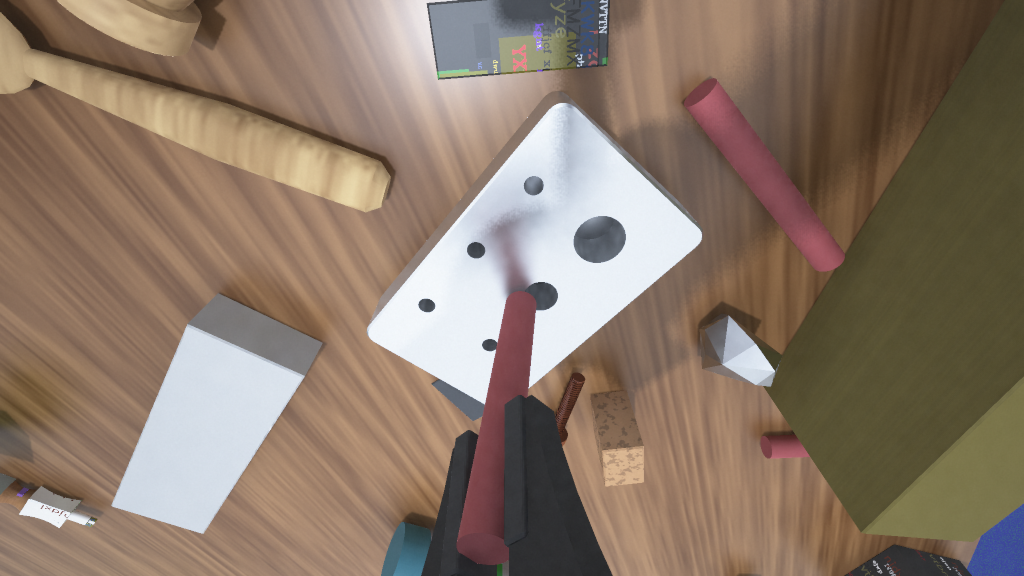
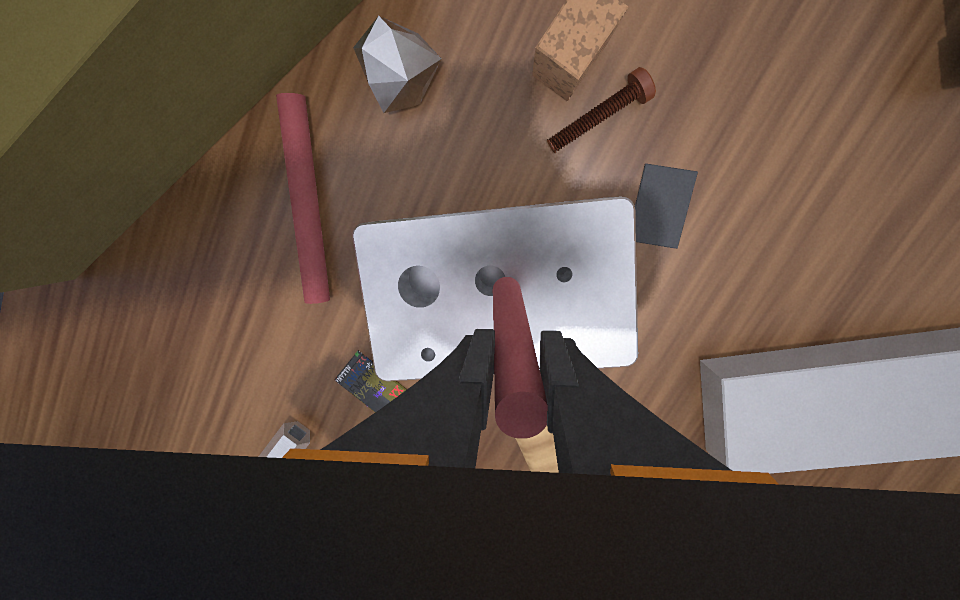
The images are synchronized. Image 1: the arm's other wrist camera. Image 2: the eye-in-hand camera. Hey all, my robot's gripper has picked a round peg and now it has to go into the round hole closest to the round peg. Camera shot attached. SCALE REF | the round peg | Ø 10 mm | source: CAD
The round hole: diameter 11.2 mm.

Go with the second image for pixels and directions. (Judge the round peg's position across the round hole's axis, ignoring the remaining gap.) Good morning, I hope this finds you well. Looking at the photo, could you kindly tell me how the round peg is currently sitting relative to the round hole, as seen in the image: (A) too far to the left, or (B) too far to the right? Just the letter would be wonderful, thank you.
B
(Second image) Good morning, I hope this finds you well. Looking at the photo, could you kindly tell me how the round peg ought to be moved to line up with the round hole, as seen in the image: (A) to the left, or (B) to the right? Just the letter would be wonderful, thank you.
A
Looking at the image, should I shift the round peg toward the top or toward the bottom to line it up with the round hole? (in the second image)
Shift it toward the top of the image.
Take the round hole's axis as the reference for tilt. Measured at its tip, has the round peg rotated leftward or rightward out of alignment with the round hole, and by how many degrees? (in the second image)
Leftward, 4°
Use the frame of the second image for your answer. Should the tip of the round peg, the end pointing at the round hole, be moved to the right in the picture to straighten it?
Yes
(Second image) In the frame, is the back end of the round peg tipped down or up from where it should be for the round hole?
down
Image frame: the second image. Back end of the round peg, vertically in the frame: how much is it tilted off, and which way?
5°, down
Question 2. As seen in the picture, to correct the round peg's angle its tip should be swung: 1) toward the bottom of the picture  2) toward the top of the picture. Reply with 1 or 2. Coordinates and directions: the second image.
1
